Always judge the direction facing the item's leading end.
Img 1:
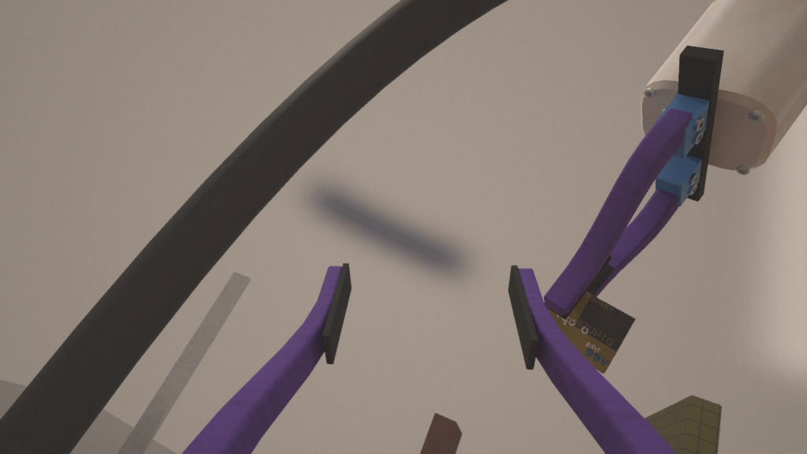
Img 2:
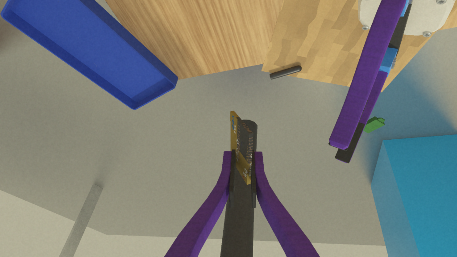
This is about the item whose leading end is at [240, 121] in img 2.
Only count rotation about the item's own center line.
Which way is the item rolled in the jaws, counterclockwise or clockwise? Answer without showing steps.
counterclockwise
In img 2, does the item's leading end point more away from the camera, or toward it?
toward
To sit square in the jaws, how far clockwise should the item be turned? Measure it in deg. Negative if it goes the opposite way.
23.6
